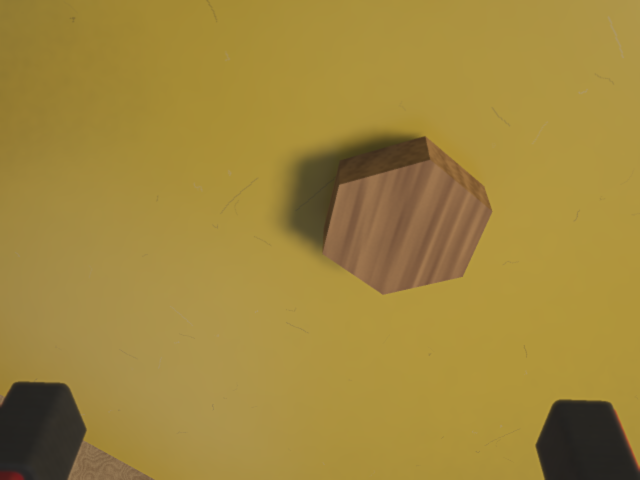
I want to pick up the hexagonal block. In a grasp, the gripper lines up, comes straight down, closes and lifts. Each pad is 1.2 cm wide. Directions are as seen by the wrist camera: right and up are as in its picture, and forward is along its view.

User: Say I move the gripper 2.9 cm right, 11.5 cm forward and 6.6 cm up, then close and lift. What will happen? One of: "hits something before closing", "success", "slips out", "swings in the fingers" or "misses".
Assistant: slips out

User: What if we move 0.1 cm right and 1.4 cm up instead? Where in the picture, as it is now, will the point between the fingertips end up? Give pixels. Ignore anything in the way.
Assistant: [315, 337]

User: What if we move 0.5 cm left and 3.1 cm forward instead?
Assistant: [288, 376]

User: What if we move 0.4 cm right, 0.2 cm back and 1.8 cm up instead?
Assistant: [332, 316]
